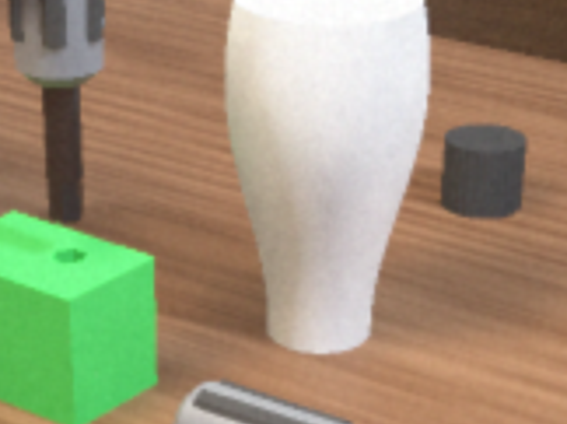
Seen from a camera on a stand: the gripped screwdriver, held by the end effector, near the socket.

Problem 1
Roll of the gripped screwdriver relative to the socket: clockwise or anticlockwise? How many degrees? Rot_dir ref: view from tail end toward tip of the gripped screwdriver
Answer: Hard to tell from this view: probably between 26° clockwise and 19° anticlockwise. A closer look or another angle would help.

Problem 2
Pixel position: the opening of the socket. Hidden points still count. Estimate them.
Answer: (69, 256)

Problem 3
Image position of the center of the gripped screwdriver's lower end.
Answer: (66, 217)

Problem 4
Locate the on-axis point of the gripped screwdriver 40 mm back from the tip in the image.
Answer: (58, 46)

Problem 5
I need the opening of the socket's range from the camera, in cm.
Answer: 42.2 cm

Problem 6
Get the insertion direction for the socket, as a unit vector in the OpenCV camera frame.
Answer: [0.00, 0.85, 0.53]

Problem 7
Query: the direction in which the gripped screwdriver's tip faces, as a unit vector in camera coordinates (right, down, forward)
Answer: [0.00, 0.85, 0.53]

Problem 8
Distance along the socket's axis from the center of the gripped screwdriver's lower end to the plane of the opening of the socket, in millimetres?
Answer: 9.7 mm

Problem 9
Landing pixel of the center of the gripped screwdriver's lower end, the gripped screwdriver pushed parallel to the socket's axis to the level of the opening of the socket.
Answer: (68, 256)
